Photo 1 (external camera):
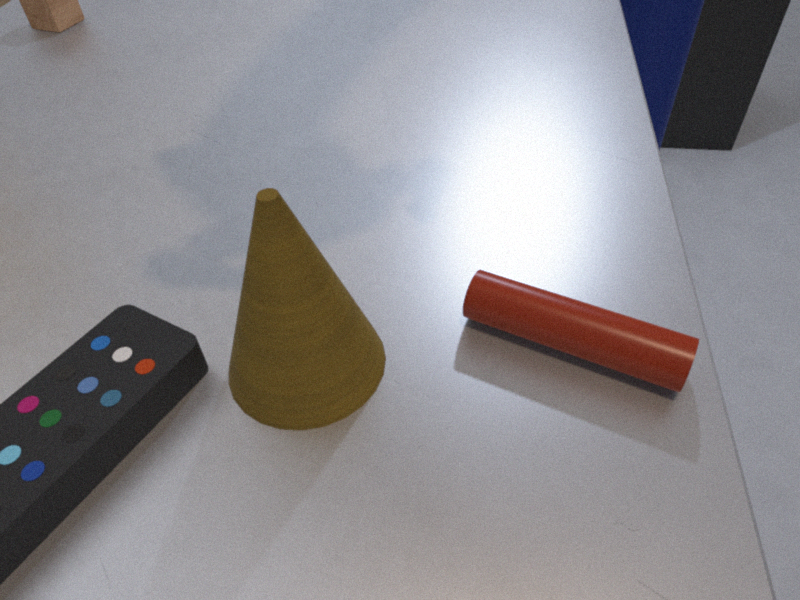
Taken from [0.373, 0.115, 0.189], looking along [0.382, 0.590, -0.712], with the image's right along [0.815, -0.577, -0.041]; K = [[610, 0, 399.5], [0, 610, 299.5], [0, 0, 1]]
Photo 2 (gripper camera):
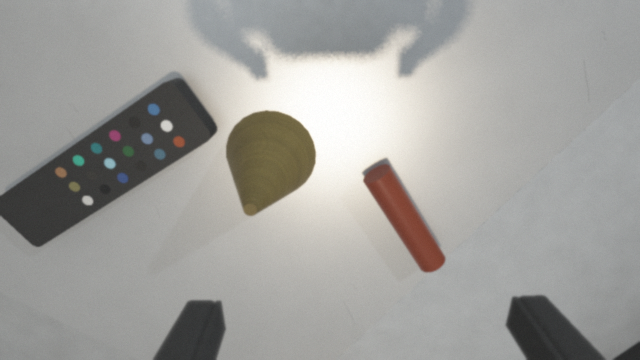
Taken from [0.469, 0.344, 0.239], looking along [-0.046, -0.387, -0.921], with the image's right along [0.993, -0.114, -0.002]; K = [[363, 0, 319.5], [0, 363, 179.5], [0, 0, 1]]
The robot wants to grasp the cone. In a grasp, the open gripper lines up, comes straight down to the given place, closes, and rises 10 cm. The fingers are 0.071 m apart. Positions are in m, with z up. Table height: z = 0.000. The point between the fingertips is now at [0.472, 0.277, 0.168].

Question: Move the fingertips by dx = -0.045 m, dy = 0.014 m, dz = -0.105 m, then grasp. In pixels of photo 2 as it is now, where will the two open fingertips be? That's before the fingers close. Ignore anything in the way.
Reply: [181, 149] and [320, 147]

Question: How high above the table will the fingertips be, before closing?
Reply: 0.063 m

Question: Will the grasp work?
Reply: No
